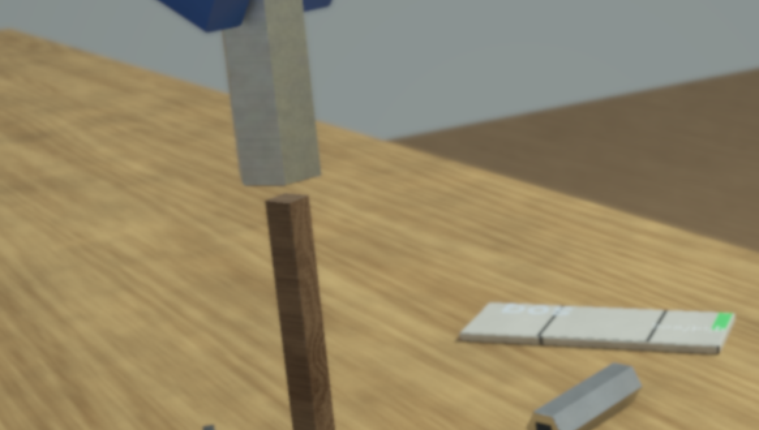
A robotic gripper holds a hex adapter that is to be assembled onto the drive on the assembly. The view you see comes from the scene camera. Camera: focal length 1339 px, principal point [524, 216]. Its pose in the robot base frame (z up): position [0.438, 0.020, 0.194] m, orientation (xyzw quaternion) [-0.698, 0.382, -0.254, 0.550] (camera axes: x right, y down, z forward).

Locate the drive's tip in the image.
[286, 198]
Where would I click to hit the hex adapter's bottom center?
[280, 176]
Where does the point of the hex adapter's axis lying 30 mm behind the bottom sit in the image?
[260, 8]
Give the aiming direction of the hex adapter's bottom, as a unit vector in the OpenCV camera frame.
[0.06, 0.96, 0.27]
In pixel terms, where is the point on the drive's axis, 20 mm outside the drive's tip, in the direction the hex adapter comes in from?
[275, 97]
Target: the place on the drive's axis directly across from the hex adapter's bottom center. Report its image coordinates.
[281, 151]
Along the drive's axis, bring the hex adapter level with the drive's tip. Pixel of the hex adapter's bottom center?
[286, 226]
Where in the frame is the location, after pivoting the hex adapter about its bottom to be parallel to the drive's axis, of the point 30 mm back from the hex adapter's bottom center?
[260, 7]
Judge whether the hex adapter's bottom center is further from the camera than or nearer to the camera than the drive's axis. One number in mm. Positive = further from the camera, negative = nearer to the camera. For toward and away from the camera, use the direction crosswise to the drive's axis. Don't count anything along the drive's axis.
-21.3
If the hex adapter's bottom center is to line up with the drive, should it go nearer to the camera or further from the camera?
further
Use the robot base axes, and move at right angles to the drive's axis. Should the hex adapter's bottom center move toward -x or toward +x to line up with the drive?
+x
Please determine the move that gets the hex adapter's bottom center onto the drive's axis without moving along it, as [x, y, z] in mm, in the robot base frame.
[15.1, 15.0, 0.0]
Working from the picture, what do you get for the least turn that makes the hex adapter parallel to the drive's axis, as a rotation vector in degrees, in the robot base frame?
[0, 0, 0]
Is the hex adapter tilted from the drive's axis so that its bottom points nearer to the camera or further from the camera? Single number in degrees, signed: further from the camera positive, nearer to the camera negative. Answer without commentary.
0
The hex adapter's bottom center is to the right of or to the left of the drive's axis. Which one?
left
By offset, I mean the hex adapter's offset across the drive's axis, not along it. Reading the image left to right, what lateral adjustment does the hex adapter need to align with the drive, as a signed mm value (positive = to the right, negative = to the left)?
+0.7 mm
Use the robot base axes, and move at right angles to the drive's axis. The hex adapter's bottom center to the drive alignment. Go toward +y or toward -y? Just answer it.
+y
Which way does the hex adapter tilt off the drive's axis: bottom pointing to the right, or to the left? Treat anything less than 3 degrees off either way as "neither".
neither
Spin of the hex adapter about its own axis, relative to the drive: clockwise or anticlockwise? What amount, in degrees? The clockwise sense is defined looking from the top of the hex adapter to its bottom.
anticlockwise, 17 degrees
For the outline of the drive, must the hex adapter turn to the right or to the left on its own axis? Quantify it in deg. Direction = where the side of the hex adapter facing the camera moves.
left, 17 degrees
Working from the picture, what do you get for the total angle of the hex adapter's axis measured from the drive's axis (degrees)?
0 degrees
